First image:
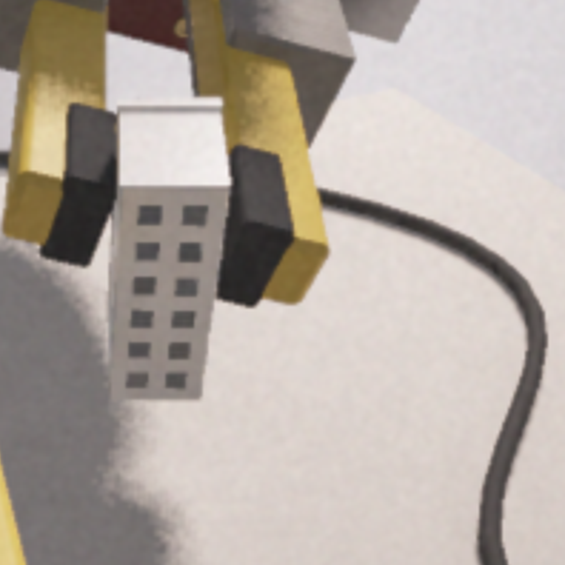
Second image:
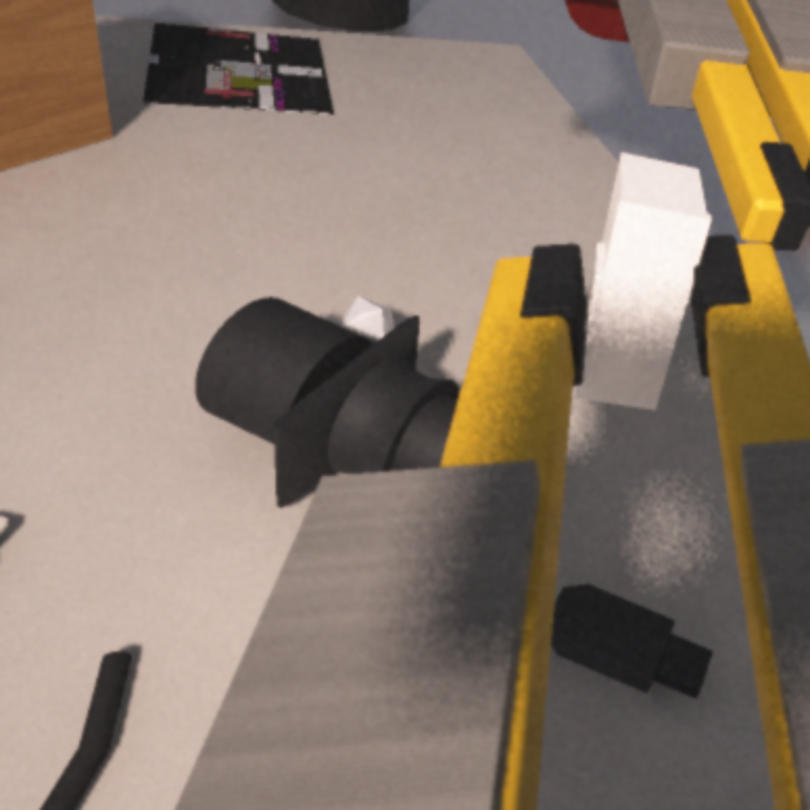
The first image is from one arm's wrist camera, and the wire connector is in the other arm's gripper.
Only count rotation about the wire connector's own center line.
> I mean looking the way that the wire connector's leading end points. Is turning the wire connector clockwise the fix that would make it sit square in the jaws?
no
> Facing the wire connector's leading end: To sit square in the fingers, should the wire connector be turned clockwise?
yes
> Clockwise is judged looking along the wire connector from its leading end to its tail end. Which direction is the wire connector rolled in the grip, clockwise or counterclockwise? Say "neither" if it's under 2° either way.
counterclockwise
